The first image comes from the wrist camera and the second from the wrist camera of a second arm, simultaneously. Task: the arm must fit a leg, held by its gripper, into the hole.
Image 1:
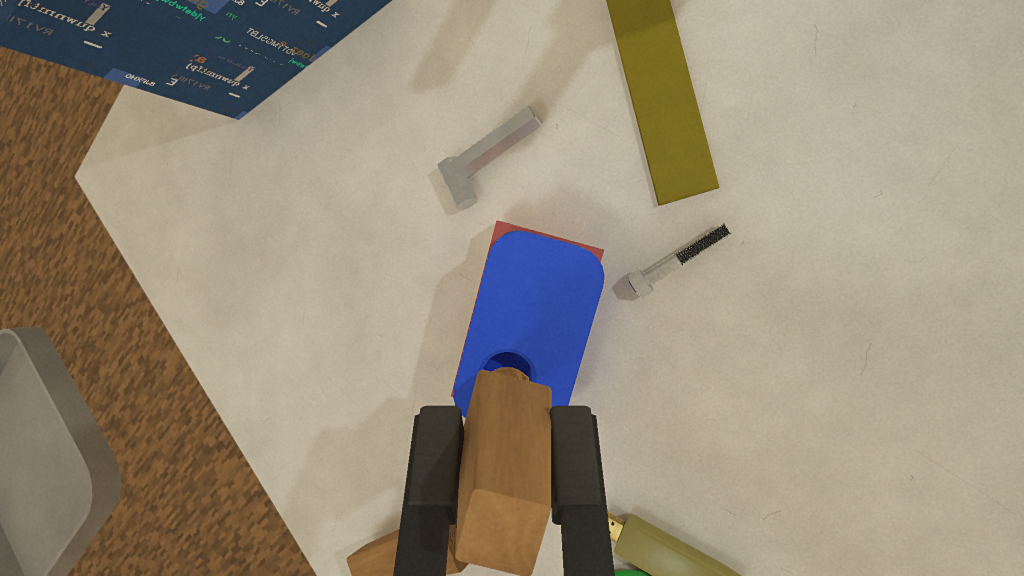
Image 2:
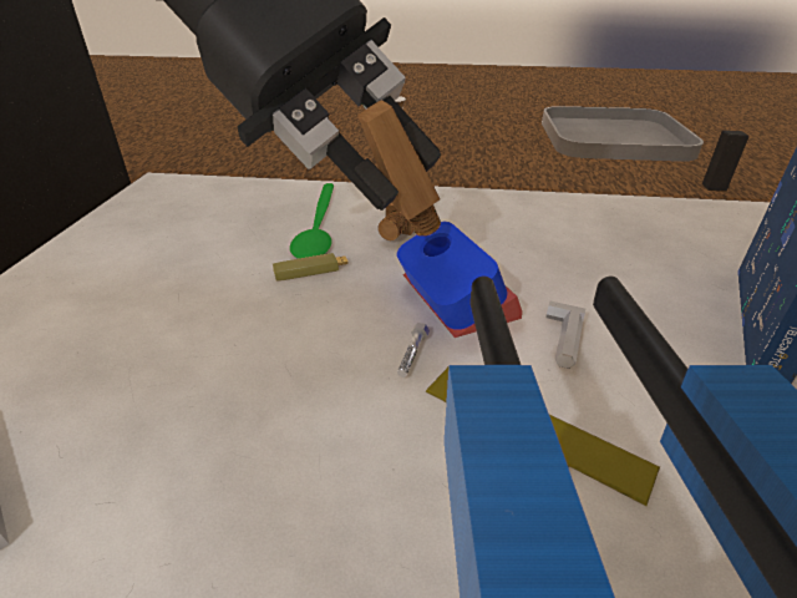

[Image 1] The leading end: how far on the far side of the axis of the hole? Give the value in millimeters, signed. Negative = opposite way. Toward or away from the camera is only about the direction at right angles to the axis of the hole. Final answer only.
0.0
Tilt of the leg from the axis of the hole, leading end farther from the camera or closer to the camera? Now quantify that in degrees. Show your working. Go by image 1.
Leading end at (506, 391)
50 mm back along its center line: (504, 472)
If it were straight, that would be at (504, 472)
The difference has a component of 0.0 px closer to the camera
At about 4.56 px/mm, that's 0.0 / 4.56 = 0.0 mm
Its back end leans asin(0.0 / 50) = 0° that way
Final answer: 0°
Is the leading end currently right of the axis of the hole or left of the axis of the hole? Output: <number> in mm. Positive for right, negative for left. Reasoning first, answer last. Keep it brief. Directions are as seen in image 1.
Leading end at (506, 391), hole at (507, 377)
Gap along the axis ≈ 13.4 mm
Pushed straight in, it lands at (507, 377)
Its miss has a component of 0.0 px left
Scale that way ≈ 3.06 px/mm
Offset = 0.0 / 3.06 = 0.0 mm
Final answer: 0.0
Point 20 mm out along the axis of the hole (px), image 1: (506, 398)
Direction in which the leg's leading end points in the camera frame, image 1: [0.00, -0.14, 0.99]
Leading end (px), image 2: (427, 227)
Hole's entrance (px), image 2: (435, 244)
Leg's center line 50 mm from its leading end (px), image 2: (392, 150)
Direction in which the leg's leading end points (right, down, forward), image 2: [0.38, 0.65, 0.66]
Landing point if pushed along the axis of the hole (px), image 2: (435, 244)
